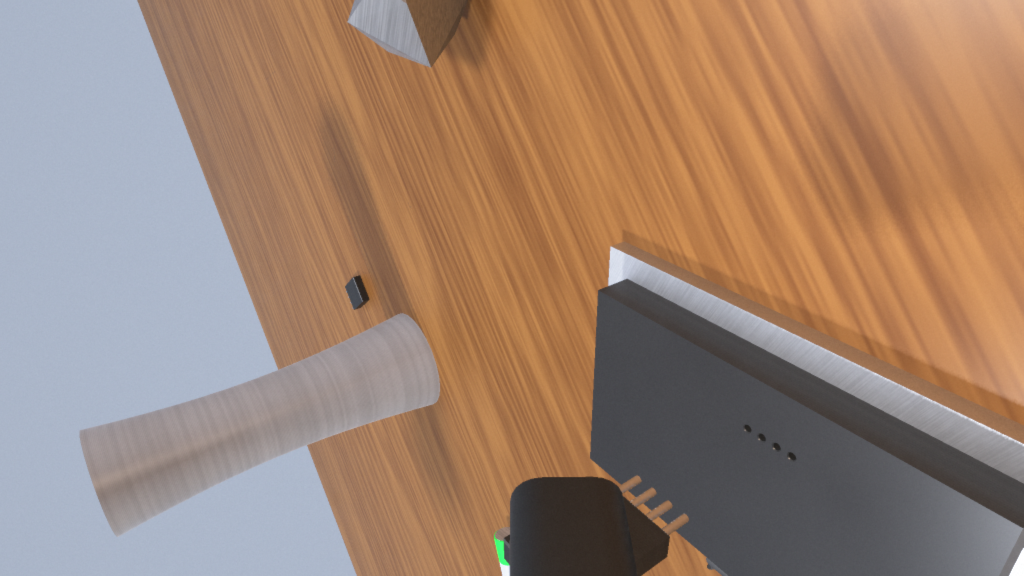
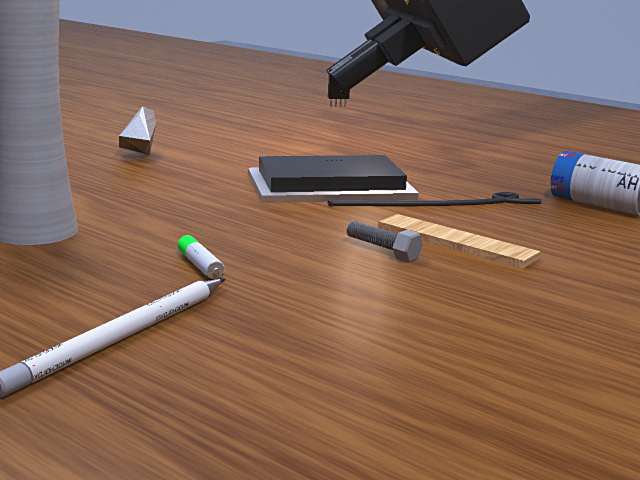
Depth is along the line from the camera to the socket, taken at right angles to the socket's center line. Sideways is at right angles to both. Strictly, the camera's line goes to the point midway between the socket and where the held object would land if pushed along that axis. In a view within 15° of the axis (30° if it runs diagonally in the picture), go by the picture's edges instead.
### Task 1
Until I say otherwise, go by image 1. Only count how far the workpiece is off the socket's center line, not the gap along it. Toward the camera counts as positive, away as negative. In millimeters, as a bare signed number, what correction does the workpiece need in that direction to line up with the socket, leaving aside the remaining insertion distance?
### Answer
-10.4
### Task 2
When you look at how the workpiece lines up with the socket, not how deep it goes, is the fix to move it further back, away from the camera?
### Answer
Yes
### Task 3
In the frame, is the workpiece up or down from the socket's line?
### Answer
It's up from the line in the frame.
